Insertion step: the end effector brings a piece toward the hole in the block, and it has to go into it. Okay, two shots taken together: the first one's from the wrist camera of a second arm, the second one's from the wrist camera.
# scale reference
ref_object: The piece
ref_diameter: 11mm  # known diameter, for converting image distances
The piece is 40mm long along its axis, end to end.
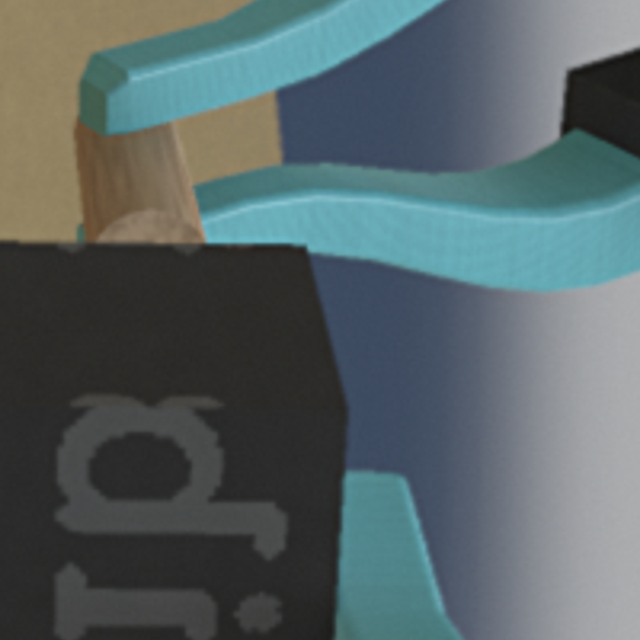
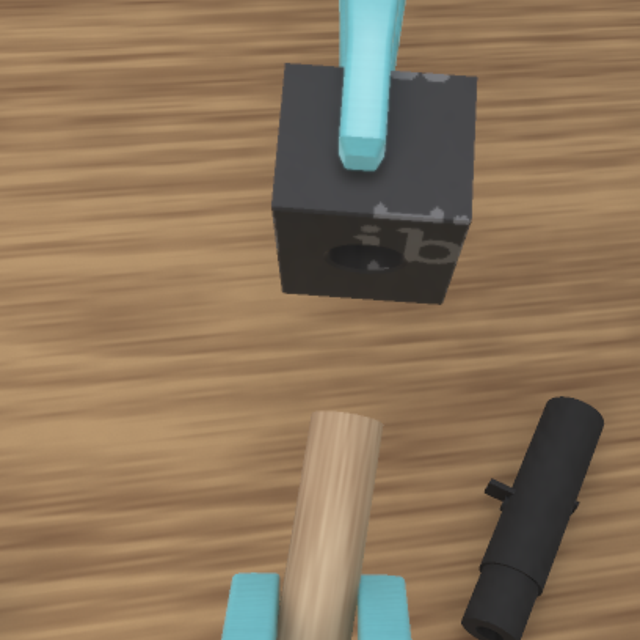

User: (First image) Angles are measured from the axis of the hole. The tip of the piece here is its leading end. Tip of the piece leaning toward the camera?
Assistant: Yes
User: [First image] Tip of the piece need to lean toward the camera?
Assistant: No
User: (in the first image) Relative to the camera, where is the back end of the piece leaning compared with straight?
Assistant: Away from the camera
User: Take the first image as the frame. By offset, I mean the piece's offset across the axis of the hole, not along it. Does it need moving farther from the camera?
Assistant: No.
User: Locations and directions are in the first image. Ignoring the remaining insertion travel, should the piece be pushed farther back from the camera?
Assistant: No.
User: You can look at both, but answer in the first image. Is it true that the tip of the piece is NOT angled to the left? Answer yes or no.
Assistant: yes
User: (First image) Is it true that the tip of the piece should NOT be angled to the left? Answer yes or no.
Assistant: no
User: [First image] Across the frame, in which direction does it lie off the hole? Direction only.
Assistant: right
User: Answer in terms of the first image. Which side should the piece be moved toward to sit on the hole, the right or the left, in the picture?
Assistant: left
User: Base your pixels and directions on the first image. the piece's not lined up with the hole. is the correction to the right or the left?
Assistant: to the left
